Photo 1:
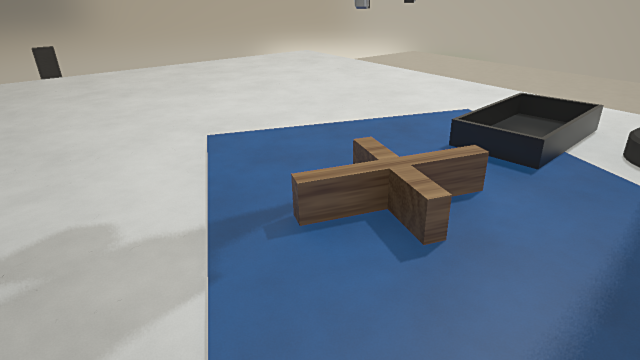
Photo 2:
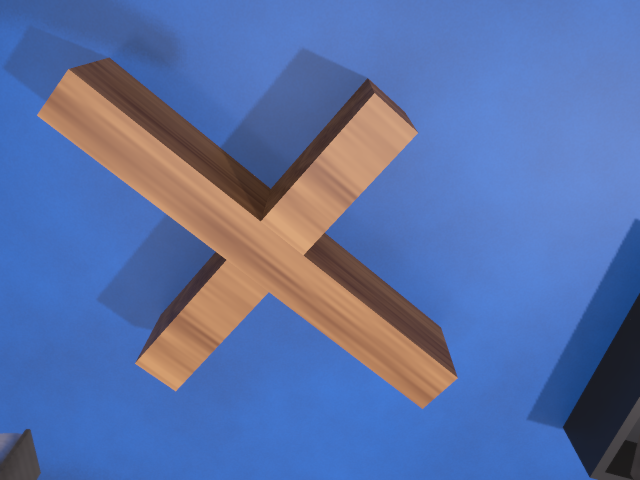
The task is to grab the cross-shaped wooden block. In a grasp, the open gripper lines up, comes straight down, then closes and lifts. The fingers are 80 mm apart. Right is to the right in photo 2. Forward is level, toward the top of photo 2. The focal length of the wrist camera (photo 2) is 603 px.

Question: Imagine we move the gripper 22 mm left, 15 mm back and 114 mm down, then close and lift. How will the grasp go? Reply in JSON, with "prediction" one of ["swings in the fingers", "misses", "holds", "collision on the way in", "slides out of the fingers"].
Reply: {"prediction": "holds"}

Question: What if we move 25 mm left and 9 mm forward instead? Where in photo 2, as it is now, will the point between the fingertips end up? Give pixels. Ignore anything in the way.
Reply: (137, 393)

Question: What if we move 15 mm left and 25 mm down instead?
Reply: (243, 348)

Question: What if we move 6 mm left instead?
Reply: (288, 450)

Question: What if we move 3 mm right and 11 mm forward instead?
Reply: (359, 379)

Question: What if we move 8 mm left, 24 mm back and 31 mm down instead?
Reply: (288, 437)

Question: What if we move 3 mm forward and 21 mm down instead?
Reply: (332, 347)
